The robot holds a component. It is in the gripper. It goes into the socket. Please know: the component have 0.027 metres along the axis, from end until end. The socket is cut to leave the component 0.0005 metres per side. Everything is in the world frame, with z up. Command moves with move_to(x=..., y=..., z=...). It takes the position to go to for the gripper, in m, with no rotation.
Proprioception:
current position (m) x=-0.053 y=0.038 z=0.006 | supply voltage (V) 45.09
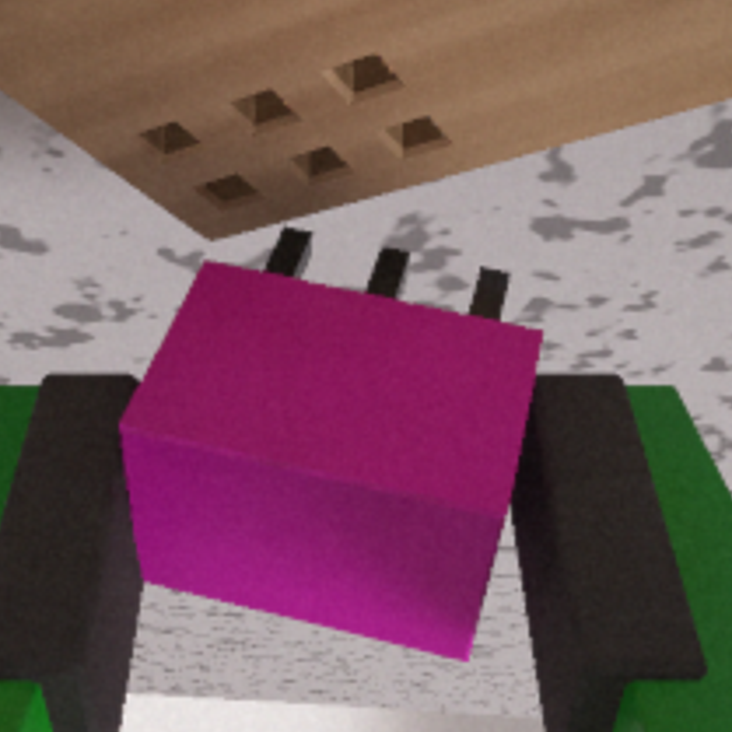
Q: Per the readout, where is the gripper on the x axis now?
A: -0.053 m
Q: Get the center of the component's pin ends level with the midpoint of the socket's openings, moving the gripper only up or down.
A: move_to(x=-0.053, y=0.038, z=0.000)
